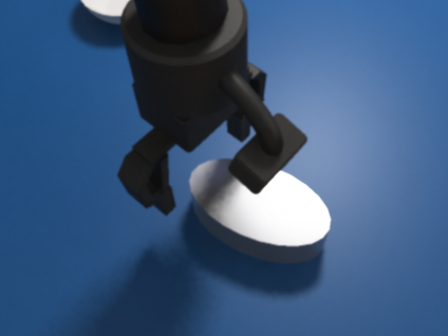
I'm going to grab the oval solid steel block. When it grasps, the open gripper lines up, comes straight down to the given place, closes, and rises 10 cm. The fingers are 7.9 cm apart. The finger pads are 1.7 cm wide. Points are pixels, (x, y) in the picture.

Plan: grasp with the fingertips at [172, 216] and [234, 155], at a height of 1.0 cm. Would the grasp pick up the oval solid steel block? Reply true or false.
false
